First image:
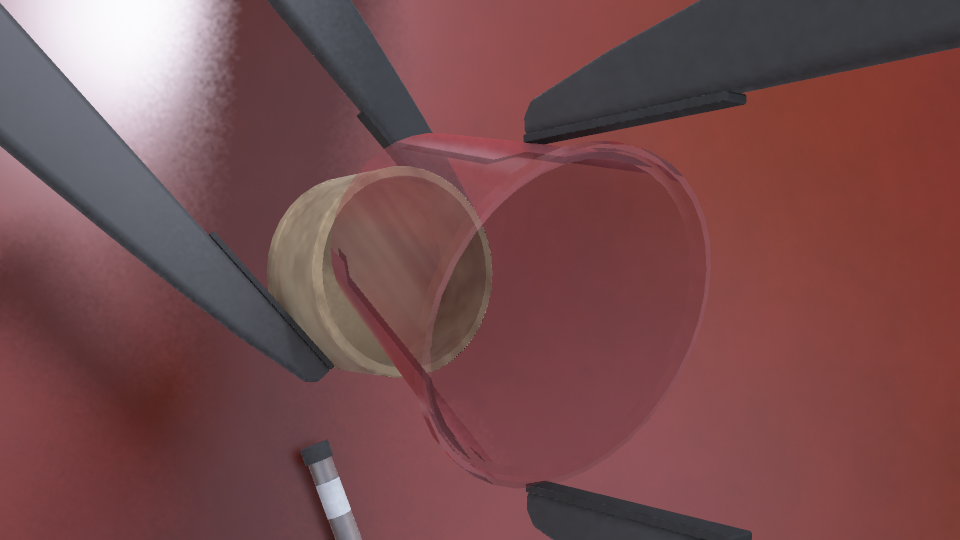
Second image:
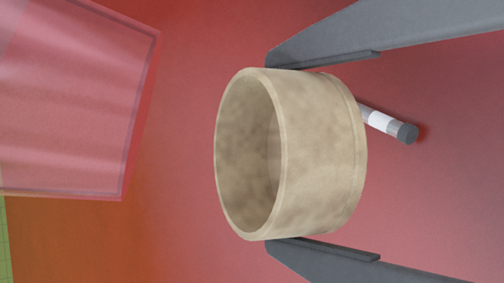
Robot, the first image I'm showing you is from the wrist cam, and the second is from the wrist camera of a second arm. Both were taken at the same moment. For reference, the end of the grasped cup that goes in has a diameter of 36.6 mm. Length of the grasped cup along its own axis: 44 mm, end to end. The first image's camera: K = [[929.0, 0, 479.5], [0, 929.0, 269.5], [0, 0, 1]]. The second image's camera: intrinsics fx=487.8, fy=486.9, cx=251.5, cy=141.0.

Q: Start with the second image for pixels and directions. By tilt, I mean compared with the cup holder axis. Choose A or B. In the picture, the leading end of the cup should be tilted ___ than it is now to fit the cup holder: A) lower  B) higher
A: B
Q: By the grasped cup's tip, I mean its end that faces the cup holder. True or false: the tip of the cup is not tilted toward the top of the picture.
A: True
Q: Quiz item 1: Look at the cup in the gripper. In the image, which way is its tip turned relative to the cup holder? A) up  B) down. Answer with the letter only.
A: B
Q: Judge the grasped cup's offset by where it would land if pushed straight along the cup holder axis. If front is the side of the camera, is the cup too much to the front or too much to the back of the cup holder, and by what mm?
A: Too much to the front, 15 mm.
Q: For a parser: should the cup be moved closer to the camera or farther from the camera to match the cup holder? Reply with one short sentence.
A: It should be moved farther from the camera.
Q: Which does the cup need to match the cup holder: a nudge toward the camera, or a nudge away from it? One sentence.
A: It needs a nudge away from the camera.
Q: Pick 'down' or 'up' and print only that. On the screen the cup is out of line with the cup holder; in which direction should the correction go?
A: down
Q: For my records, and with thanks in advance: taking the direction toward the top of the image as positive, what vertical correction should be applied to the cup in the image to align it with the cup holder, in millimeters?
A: -9 mm
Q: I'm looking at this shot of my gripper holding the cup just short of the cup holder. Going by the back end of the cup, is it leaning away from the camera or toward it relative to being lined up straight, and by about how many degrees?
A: Away from the camera, 16°
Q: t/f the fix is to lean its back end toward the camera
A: true
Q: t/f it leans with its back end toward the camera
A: false
